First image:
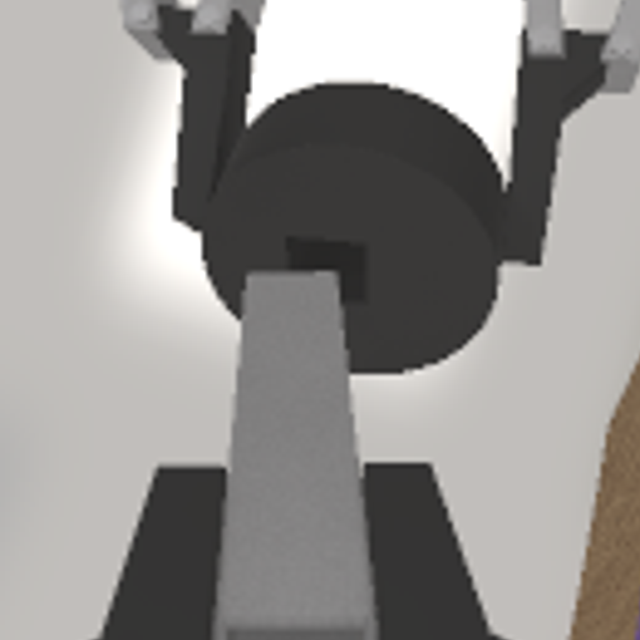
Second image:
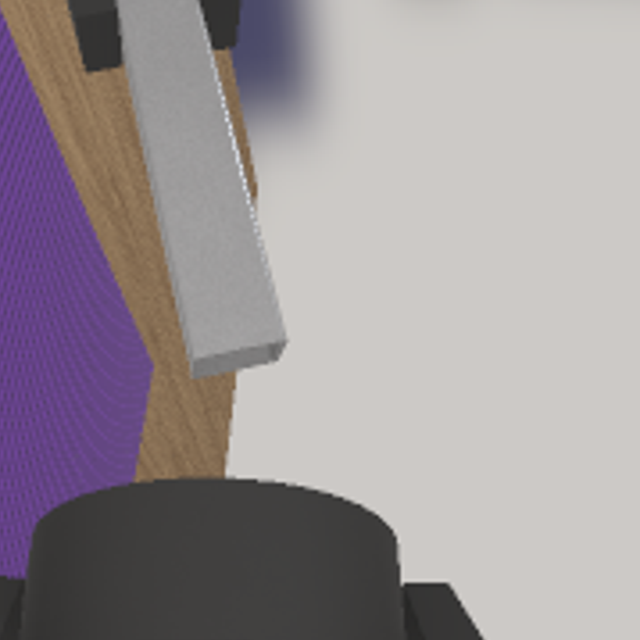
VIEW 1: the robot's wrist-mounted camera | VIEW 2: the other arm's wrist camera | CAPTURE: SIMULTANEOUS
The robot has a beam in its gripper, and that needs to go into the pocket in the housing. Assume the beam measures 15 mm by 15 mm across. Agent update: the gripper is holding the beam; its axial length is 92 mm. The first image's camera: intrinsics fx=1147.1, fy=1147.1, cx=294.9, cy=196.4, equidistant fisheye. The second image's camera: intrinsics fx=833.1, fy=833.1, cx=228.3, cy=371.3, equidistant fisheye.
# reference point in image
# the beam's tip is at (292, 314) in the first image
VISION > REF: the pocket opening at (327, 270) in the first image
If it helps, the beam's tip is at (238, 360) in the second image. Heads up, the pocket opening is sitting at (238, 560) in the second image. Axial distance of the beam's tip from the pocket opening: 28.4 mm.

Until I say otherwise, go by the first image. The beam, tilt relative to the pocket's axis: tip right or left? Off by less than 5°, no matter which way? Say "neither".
Left
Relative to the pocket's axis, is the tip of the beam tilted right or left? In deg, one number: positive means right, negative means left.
-7
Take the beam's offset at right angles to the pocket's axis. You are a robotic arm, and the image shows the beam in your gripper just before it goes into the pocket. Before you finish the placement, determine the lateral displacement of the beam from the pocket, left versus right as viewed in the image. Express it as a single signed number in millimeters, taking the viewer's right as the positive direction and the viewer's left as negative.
-3.6 mm
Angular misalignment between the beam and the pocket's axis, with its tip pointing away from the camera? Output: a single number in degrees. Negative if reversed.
25
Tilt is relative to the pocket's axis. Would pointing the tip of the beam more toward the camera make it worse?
No
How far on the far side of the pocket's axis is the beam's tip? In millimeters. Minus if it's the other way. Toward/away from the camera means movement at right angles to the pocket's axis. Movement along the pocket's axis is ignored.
-14.8
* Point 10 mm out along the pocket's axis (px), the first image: (316, 306)
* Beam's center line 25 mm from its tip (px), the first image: (292, 379)
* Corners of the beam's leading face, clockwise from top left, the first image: (245, 272), (337, 271), (337, 355), (247, 356)
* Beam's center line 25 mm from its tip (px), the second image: (205, 219)
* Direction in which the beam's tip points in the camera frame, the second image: [0.22, 0.95, -0.20]
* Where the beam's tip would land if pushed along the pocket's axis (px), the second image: (237, 522)
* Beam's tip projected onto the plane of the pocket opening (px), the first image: (326, 209)
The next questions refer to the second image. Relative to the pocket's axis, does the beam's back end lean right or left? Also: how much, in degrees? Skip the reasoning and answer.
13° left
